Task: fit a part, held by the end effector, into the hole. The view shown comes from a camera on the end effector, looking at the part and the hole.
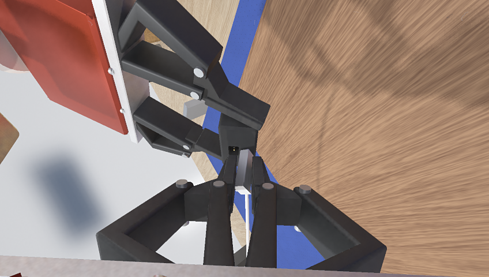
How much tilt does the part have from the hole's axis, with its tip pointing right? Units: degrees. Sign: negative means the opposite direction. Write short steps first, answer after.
Tip at (247, 153)
20 mm back along its center line: (242, 185)
If it were straight, that would be at (244, 185)
The difference has a component of 1.9 px left
At about 1.87 px/mm, that's 1.9 / 1.87 = 1.0 mm
Its tail end leans asin(1.0 / 20) = 3° that way, so its tip points right
So: +3
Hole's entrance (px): (233, 150)
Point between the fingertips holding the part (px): (244, 168)
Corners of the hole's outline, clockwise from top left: (228, 145), (239, 146), (238, 155), (228, 154)
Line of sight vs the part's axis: 59°
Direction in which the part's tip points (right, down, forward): [0.13, -0.81, 0.58]
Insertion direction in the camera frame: [0.08, -0.81, 0.58]
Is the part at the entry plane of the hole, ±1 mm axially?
Yes
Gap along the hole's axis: 0.5 mm
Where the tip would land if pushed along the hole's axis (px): (247, 152)
